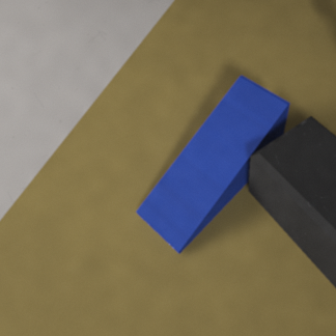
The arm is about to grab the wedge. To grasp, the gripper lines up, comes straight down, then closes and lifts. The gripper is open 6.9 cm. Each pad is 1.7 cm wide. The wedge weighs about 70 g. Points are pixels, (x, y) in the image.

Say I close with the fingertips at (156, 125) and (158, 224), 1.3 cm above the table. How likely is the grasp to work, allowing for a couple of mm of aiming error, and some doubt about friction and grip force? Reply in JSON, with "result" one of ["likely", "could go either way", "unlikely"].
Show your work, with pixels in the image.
Way in: clear.
The fingers overlap it by 0.3 cm from their tips.
They meet a corner or a slope.
That's too steep for friction to hold.
Answer: {"result": "unlikely"}
